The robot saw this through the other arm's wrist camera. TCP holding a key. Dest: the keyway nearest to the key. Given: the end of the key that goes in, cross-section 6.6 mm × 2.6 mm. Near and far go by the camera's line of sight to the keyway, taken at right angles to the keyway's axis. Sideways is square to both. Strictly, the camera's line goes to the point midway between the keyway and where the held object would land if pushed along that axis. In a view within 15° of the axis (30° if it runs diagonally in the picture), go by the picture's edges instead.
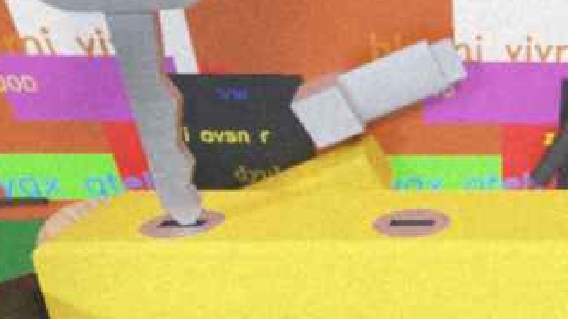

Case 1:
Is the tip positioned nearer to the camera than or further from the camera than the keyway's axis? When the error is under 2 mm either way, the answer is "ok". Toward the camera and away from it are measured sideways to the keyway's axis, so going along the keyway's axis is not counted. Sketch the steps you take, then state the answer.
Tip at (190, 220), keyway at (183, 223)
Gap along the axis ≈ 0.7 mm
Pushed straight in, it lands at (191, 224)
Its miss has a component of 2.1 px nearer to the camera
Scale that way ≈ 2.09 px/mm
Offset = 2.1 / 2.09 = 1.0 mm
Answer: ok
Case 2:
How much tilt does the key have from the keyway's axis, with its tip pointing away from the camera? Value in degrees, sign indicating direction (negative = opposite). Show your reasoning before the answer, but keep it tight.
If it were straight, the key would be seen about 71° from end-on
It's seen about 65° from end-on
Its tail end leans 71 - 65 = 6° nearer to the camera, so its tip points further from the camera
Answer: 6
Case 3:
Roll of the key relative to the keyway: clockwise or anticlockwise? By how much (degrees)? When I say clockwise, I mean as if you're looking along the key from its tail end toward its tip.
anticlockwise, 5 degrees
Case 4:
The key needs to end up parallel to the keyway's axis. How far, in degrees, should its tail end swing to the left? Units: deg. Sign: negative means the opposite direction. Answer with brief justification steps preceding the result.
Tip at (190, 220)
30 mm back along its center line: (138, 32)
If it were straight, that would be at (152, 28)
The difference has a component of 14.9 px to the left
At about 7.85 px/mm, that's 14.9 / 7.85 = 1.9 mm
Its tail end leans asin(1.9 / 30) = 4° that way, so its tip points to the right
Answer: -4
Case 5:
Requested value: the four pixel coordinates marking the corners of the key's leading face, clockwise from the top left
(187, 217), (199, 216), (194, 223), (181, 224)
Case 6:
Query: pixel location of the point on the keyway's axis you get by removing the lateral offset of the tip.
(182, 219)
